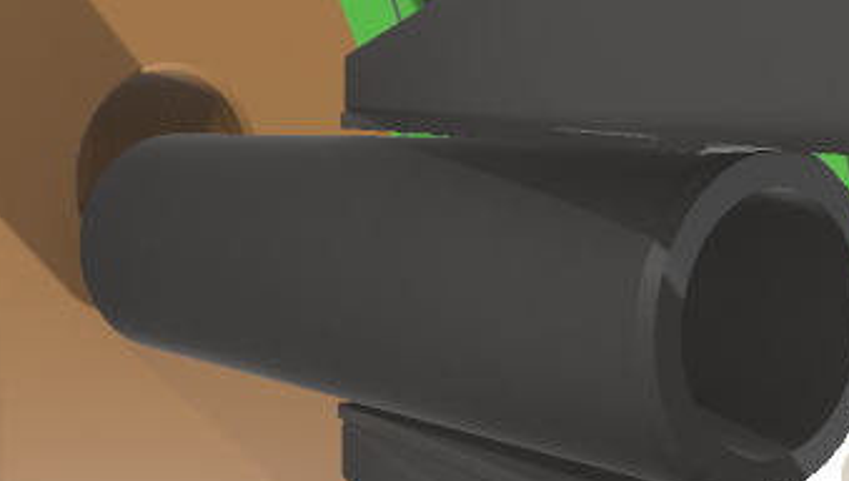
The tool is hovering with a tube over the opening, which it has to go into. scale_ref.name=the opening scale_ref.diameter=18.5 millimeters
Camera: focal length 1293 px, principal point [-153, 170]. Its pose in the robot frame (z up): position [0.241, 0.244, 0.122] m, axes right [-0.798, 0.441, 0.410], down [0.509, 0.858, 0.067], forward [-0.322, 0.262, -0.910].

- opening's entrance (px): [169, 176]
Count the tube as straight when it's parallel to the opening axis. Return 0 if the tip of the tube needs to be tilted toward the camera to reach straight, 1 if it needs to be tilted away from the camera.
0
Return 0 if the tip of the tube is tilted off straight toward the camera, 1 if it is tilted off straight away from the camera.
1
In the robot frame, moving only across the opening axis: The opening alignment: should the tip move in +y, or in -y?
-y
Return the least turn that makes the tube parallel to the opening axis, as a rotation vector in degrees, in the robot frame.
[-3, -1, 0]
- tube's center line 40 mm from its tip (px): [604, 300]
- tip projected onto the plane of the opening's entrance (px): [156, 238]
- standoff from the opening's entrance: 2.1 mm
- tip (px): [171, 241]
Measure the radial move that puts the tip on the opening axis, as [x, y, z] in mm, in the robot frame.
[-3.7, -4.0, 0.0]
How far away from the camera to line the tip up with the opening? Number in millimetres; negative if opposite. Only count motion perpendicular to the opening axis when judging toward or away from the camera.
0.4
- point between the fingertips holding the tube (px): [377, 263]
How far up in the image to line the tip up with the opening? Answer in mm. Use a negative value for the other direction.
5.5
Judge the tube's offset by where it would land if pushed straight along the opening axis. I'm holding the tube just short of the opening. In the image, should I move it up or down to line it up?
up
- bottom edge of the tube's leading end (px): [158, 348]
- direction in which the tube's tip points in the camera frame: [-0.37, -0.03, 0.93]
